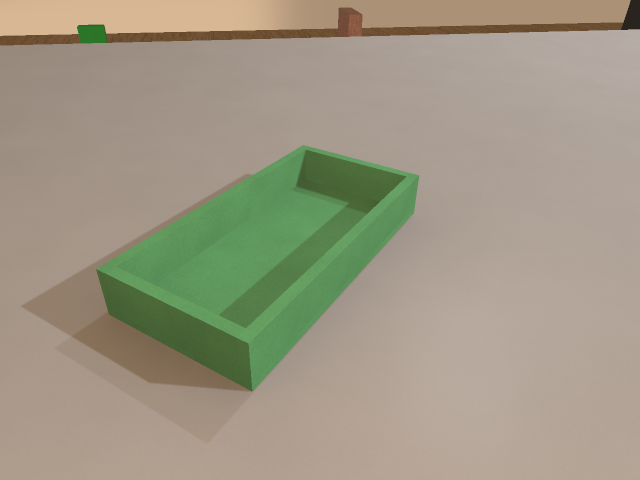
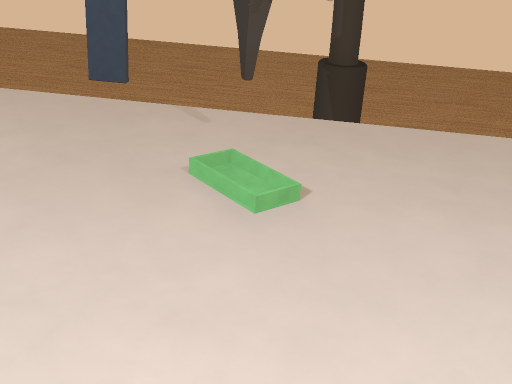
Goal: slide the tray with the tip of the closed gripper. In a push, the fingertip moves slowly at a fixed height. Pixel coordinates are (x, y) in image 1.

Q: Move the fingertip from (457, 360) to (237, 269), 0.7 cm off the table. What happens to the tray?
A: It slides, and turns clockwise by about 30° (seen from above).
